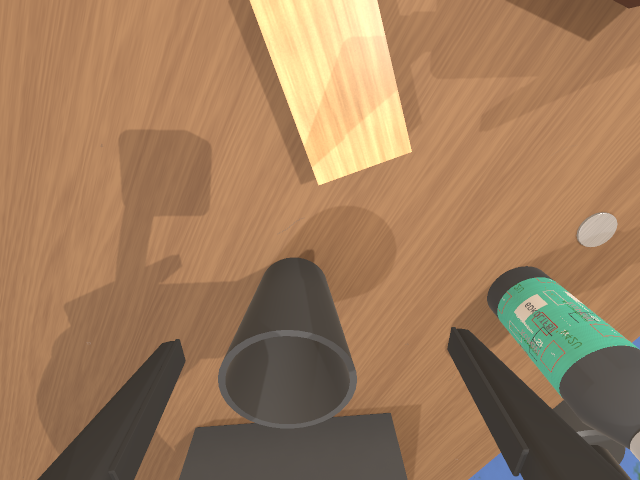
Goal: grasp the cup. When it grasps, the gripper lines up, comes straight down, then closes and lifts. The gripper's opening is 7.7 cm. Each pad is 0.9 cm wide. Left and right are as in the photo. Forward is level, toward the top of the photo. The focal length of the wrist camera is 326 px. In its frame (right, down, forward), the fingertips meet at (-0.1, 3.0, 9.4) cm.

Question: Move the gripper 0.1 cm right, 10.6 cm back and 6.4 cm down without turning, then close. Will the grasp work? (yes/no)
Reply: no

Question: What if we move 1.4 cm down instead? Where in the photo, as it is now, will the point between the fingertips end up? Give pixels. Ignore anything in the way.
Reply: (315, 312)

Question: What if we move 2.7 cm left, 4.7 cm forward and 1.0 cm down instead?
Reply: (208, 175)

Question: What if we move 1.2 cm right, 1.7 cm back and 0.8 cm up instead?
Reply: (360, 404)
